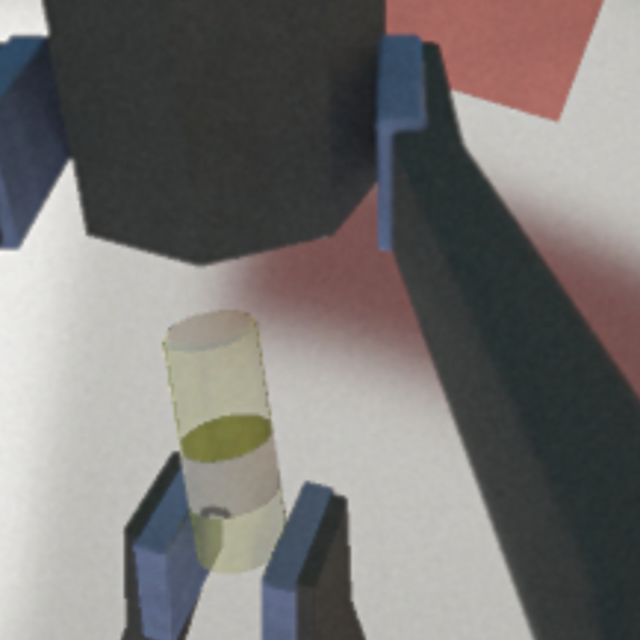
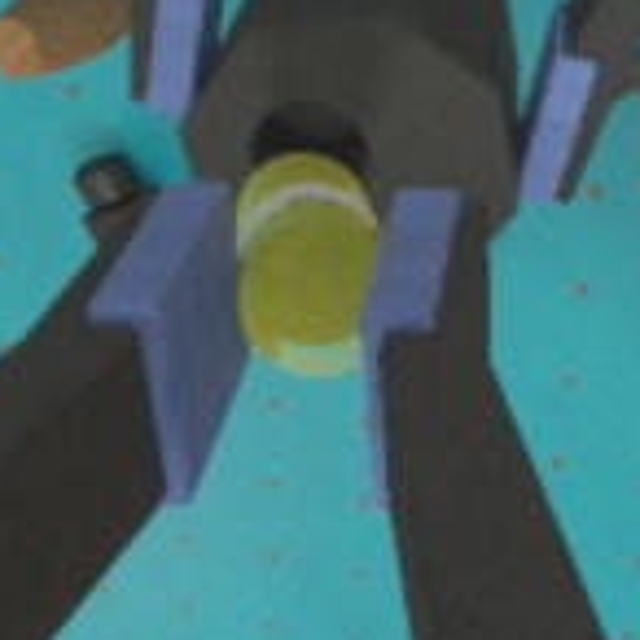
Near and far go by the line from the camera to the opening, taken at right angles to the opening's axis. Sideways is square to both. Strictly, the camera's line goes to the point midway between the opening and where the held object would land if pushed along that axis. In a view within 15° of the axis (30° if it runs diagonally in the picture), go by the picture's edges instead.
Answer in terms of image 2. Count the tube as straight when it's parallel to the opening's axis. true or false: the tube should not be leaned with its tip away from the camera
true
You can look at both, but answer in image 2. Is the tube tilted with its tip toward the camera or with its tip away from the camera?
It's tilted 19° with its tip away from the camera.
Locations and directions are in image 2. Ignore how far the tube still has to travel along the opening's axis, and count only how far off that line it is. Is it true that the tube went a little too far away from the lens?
No
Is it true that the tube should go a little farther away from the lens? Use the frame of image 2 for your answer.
Yes
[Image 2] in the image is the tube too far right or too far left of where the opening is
too far right
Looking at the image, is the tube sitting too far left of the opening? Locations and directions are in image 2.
No
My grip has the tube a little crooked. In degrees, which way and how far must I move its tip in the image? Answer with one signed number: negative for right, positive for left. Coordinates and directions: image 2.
-6°
